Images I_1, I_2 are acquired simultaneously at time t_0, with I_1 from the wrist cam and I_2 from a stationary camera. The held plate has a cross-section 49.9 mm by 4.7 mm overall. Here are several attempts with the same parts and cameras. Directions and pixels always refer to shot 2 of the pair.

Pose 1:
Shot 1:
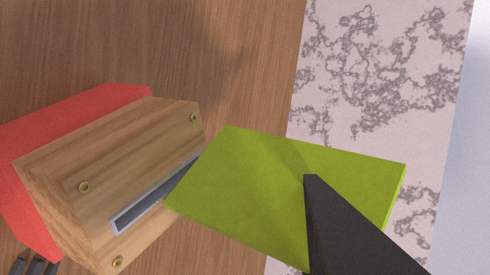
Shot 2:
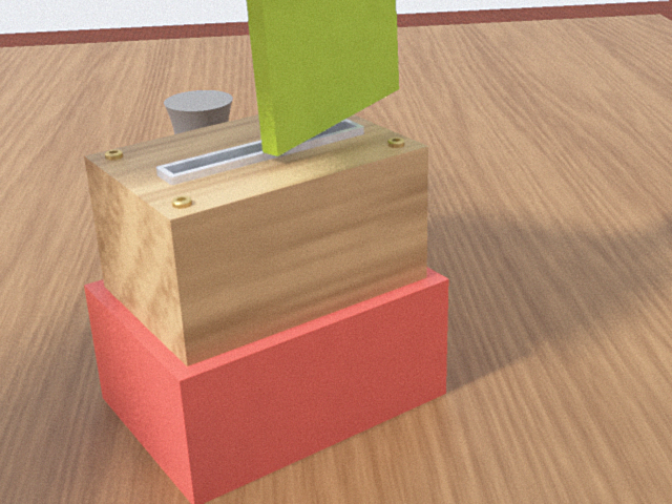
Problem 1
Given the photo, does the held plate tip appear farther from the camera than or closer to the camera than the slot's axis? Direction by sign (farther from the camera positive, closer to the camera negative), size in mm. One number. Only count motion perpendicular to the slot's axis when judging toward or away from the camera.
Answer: 12

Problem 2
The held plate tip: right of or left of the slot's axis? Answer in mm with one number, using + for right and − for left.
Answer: 17

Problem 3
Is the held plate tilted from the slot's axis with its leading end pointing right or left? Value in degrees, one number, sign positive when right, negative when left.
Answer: 2

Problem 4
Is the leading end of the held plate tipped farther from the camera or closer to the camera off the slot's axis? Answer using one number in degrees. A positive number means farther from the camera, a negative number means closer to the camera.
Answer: 3

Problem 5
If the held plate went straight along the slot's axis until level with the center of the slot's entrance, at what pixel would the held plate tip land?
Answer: (335, 126)

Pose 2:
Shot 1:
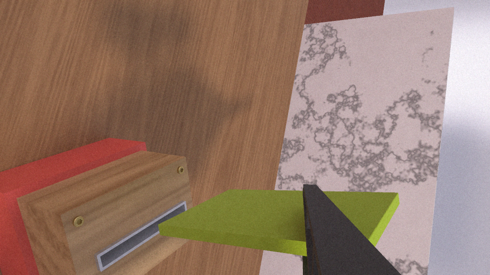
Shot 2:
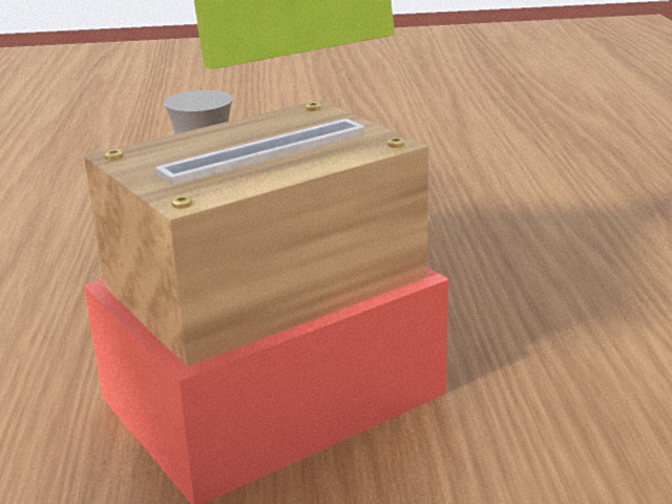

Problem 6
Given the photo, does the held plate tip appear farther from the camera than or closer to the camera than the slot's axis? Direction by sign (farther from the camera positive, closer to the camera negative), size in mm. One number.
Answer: 15

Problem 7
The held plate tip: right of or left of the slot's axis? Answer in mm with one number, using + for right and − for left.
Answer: 10

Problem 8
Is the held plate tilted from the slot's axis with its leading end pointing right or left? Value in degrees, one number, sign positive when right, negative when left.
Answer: 4

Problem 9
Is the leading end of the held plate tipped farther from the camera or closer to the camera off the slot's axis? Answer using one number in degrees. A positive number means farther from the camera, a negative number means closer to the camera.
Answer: -8

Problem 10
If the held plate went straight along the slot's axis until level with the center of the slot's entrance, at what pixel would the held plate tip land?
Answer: (306, 123)
